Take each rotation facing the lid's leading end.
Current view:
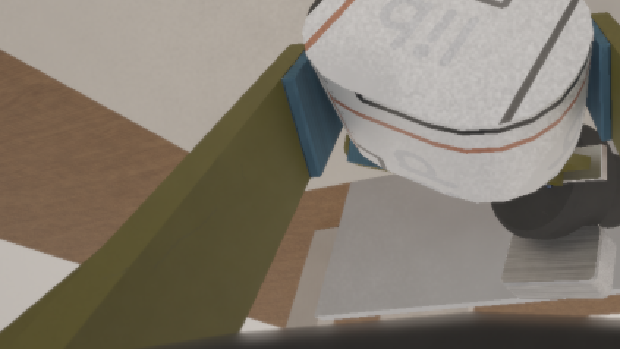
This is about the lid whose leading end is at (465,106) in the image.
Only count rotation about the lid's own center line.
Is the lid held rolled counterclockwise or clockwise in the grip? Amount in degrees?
Counterclockwise, 32°
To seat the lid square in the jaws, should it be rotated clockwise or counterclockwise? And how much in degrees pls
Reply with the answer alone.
Clockwise, 32°
